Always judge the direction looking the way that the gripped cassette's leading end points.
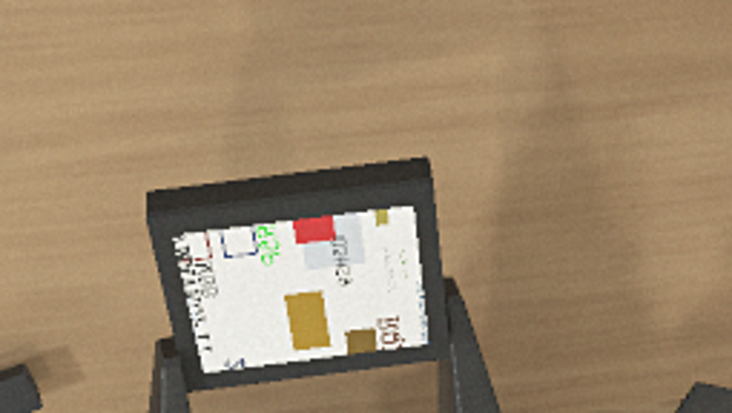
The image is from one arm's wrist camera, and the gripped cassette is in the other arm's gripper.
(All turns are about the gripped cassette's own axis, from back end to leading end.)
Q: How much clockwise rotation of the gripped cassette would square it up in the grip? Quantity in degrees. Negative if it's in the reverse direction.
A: +9.7
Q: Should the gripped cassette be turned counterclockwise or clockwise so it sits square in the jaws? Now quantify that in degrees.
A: clockwise, 9.7°
